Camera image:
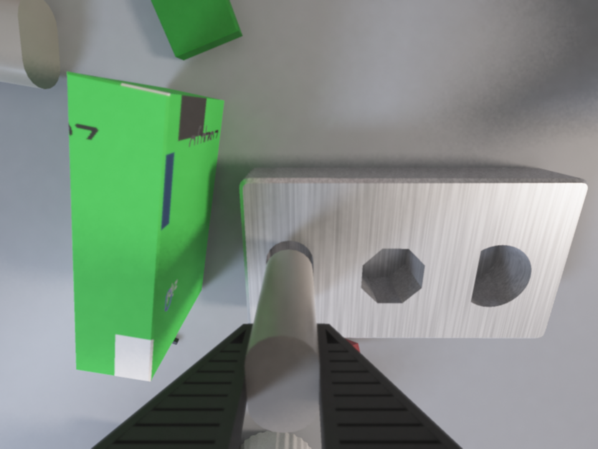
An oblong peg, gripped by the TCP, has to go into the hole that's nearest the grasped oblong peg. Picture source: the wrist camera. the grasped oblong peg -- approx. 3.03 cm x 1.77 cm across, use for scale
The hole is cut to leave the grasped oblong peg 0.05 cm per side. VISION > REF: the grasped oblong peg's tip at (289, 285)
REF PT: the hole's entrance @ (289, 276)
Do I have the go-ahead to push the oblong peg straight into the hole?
Yes. It's lined up and straight, so guide it straight in.
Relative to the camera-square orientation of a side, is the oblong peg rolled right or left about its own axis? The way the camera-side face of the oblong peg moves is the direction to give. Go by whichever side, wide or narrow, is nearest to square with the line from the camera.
left
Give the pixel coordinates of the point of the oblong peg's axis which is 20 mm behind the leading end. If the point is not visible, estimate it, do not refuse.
(287, 318)
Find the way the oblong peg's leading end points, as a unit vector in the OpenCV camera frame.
[0.00, -0.33, 0.95]
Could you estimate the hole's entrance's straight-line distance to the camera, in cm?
12.9 cm
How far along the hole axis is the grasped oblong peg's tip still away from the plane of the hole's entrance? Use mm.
7 mm
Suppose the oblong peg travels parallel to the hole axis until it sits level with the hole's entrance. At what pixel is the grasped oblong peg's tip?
(289, 276)
